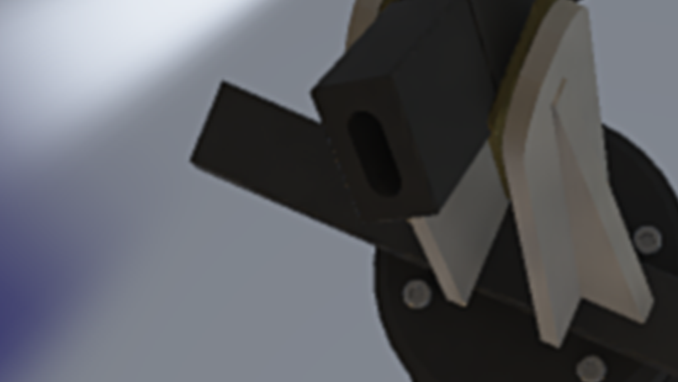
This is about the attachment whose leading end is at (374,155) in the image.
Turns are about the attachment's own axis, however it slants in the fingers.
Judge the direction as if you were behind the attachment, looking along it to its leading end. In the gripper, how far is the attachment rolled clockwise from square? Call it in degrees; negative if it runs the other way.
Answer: 31
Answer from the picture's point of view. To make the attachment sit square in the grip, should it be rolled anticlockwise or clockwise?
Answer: clockwise
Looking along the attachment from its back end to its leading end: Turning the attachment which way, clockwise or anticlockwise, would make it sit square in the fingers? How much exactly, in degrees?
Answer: anticlockwise, 31°
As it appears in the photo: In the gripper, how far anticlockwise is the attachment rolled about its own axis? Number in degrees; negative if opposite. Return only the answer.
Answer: 31
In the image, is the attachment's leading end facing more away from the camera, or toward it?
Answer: toward
